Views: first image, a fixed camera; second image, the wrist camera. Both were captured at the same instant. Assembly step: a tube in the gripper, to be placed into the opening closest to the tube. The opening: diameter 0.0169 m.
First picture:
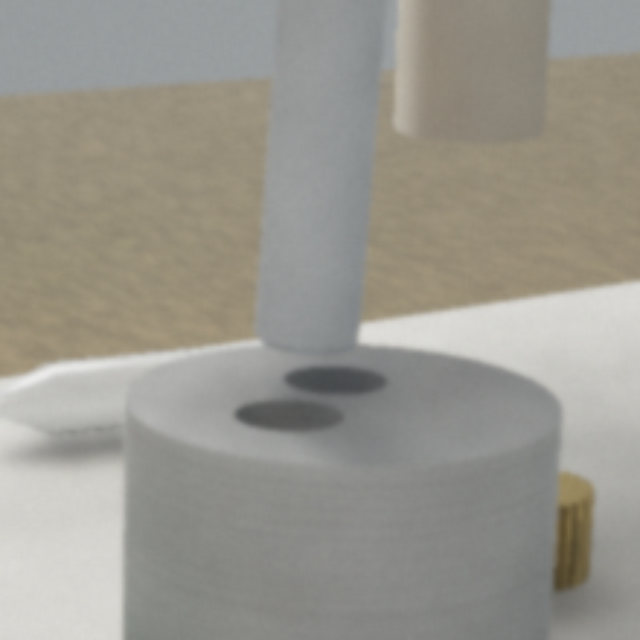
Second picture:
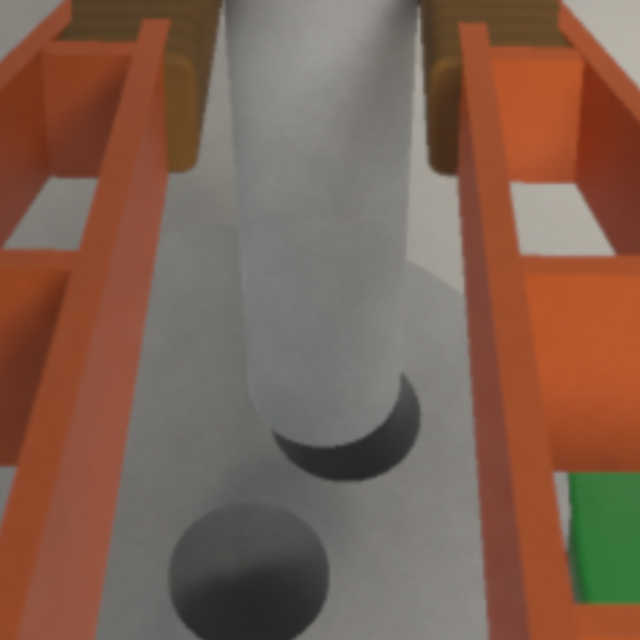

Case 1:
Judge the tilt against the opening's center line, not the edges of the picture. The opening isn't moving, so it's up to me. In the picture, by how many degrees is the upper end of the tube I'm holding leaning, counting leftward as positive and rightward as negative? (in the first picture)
-2°
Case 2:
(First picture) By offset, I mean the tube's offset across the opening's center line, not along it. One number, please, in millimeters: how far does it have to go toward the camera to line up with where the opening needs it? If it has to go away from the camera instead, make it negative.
+3.2 mm
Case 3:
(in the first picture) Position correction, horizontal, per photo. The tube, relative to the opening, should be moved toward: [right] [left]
Left
